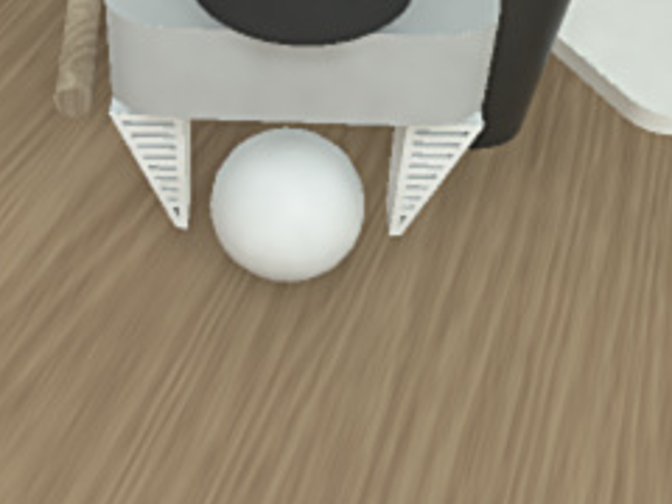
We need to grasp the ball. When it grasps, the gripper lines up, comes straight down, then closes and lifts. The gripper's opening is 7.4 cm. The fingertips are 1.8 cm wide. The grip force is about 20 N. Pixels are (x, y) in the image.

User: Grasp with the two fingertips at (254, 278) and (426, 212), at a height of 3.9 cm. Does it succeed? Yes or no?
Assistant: No
